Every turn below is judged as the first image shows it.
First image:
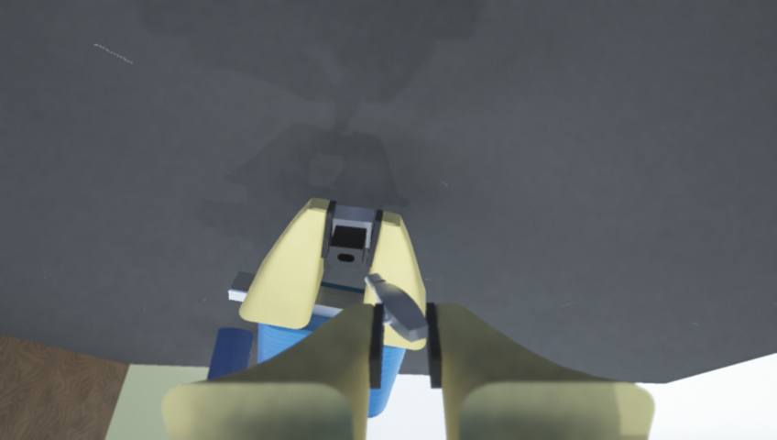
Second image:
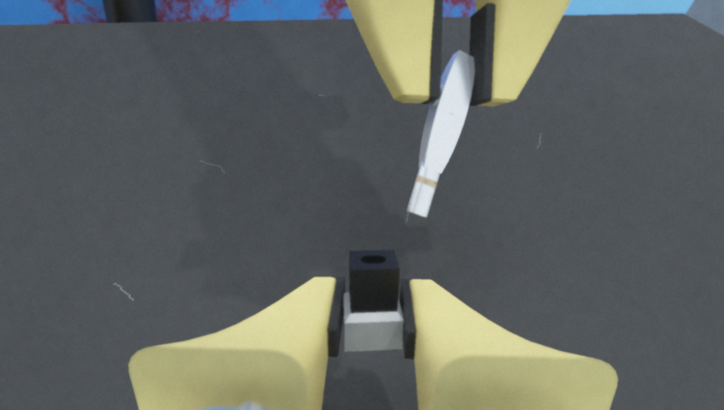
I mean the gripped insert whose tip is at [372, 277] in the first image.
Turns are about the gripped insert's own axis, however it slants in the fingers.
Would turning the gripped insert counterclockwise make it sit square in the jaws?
No
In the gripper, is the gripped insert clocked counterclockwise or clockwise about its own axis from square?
Counterclockwise
